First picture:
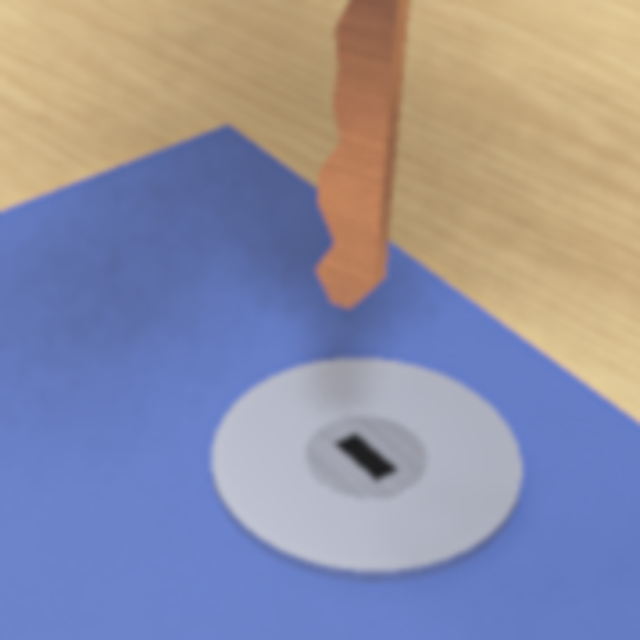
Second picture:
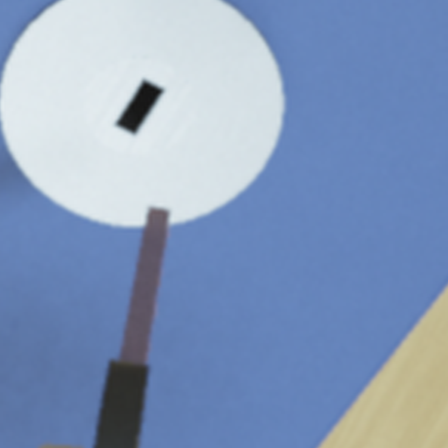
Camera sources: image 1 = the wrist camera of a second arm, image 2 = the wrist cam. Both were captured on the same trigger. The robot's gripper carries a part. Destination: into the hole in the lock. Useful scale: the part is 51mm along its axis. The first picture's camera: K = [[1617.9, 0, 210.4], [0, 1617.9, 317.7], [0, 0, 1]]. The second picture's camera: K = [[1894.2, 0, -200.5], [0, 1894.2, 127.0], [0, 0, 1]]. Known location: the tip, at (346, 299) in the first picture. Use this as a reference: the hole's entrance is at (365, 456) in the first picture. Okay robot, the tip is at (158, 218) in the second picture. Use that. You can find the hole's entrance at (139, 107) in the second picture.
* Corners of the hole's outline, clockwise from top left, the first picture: (332, 443), (355, 431), (399, 470), (376, 482)
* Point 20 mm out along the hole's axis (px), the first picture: (374, 300)
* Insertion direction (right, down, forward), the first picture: [0.02, 0.79, 0.62]
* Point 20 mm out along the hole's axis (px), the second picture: (137, 196)
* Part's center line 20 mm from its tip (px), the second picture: (139, 327)
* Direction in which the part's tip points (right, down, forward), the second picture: [0.25, -0.47, 0.85]
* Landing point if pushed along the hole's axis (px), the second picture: (158, 123)
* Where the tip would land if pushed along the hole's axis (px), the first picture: (339, 464)

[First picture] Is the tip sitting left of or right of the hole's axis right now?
Left

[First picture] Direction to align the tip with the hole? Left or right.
Right

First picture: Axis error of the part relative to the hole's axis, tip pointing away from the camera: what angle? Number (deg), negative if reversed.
-5

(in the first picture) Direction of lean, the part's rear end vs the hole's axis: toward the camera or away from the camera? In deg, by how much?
5° away

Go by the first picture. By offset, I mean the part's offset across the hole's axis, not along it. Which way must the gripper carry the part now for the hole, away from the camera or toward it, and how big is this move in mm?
Away from the camera, 1.3 mm.

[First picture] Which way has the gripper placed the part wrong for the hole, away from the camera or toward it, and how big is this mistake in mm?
Toward the camera, 1.3 mm.

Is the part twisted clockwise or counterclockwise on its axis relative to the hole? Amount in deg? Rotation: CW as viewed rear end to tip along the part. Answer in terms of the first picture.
24° counterclockwise

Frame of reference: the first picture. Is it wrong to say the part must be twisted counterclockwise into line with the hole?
Yes

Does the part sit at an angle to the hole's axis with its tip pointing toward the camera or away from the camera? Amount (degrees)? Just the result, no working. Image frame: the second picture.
0°
